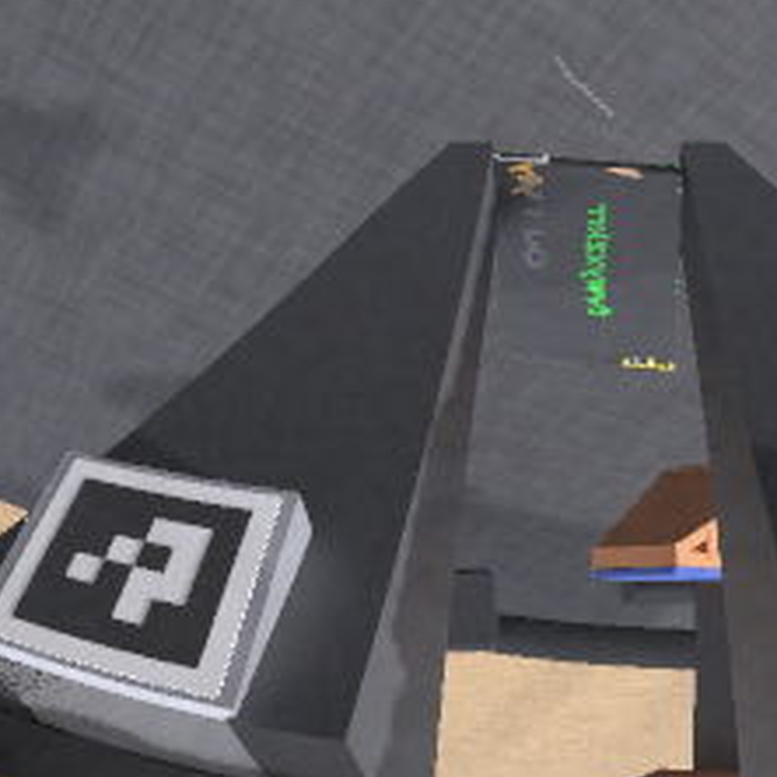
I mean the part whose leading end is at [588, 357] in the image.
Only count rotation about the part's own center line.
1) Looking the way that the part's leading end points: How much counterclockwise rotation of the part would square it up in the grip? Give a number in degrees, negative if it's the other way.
10
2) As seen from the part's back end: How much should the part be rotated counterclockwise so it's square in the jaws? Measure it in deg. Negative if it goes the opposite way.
10
